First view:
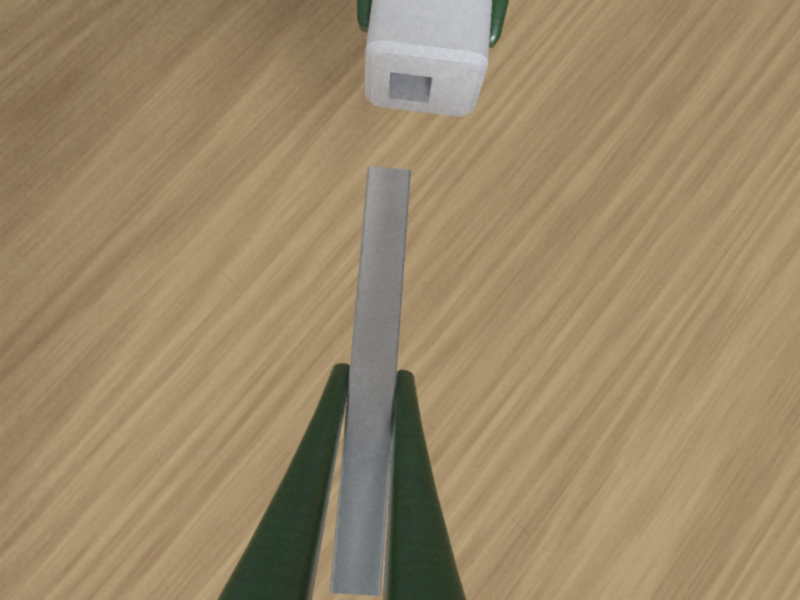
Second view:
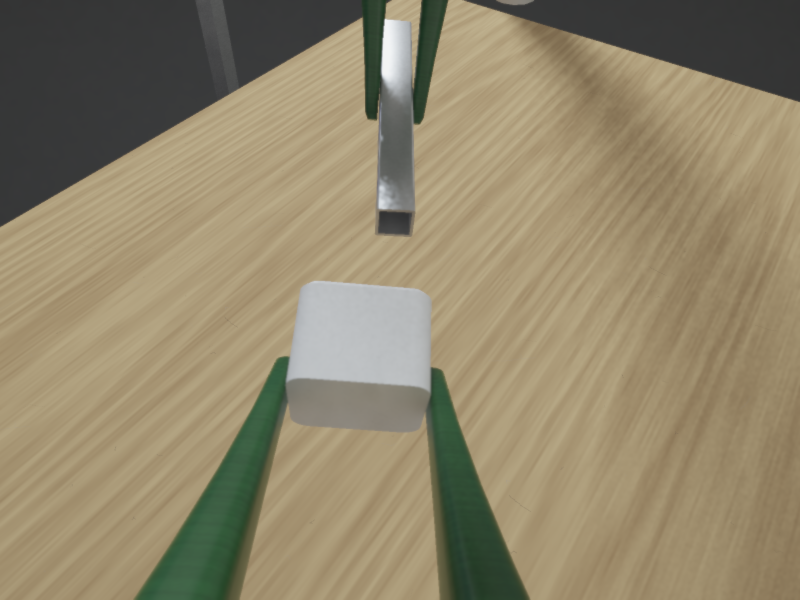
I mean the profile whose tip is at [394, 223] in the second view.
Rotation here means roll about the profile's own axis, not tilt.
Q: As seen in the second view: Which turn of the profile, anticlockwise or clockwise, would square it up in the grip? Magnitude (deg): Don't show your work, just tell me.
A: Clockwise, 1°

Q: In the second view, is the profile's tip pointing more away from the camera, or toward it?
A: Toward
